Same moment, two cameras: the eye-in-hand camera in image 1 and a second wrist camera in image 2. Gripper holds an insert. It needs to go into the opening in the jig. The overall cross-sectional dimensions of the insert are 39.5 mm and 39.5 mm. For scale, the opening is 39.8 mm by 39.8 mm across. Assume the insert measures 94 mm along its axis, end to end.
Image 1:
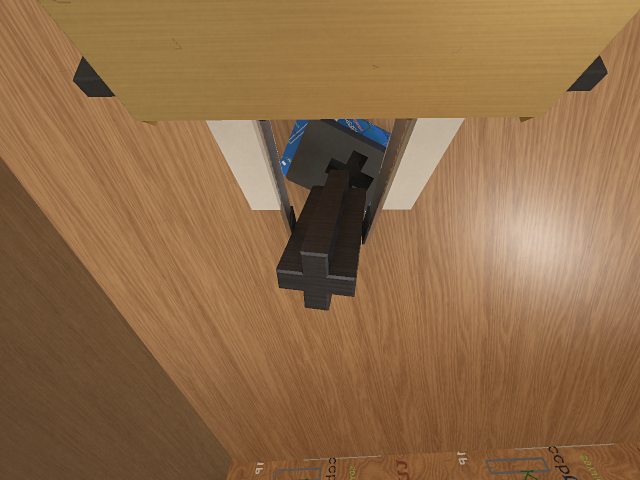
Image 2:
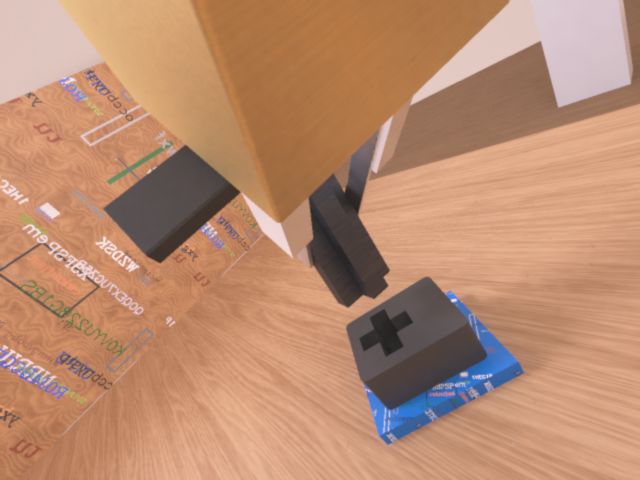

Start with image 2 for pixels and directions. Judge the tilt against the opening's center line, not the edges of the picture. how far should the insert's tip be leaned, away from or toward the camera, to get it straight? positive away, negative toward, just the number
+9.2°
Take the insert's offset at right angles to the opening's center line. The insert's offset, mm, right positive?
7 mm
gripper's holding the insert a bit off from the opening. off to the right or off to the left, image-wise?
to the right
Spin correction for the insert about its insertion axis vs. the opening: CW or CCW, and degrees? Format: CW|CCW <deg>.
CW 25.6
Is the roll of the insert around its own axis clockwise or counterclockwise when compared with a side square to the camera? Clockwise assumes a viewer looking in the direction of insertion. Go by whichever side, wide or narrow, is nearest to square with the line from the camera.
counterclockwise
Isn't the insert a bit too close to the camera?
No
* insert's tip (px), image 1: x=339, y=194
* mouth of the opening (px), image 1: x=349, y=175
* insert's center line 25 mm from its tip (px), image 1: x=334, y=211
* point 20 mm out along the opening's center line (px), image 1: x=350, y=183
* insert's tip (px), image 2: x=364, y=288
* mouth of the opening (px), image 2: x=385, y=330
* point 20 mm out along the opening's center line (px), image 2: x=371, y=312
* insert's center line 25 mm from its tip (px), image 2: x=346, y=258
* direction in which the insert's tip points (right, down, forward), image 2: [0.52, 0.82, 0.23]
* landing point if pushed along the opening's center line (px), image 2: x=388, y=320
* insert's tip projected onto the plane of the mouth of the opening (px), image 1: x=339, y=179
